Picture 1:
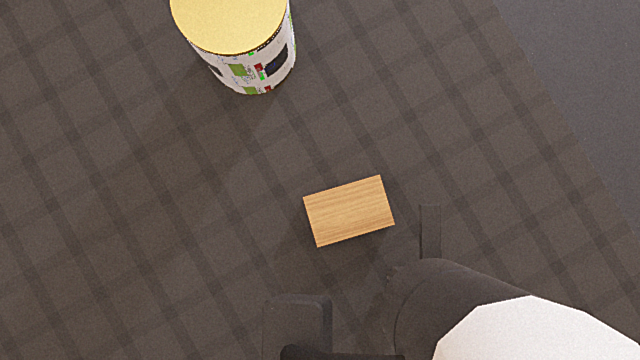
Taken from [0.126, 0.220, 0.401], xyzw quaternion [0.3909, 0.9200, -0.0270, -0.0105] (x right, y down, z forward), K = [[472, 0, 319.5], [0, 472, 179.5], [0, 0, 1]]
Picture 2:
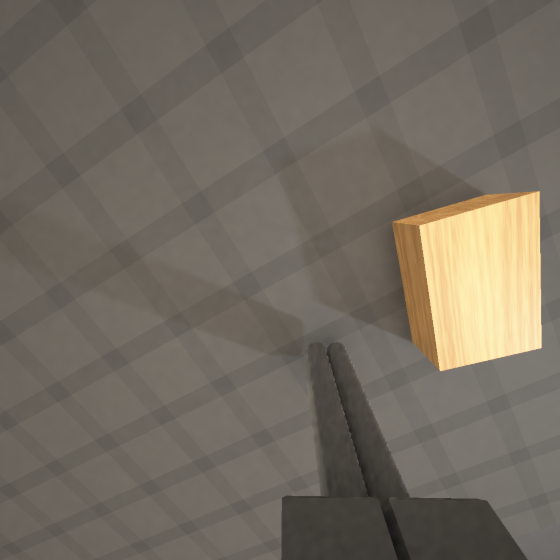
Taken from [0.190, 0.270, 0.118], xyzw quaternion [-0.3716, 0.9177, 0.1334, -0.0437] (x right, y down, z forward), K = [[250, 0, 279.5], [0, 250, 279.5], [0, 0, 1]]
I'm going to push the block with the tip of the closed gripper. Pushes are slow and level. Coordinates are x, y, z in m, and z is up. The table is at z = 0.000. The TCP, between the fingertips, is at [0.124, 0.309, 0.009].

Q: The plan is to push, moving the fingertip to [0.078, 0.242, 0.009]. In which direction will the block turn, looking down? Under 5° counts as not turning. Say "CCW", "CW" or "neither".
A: CCW

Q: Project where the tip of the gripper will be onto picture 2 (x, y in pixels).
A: [495, 334]

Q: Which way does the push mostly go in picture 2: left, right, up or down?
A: right

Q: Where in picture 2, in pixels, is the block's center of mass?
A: [463, 282]
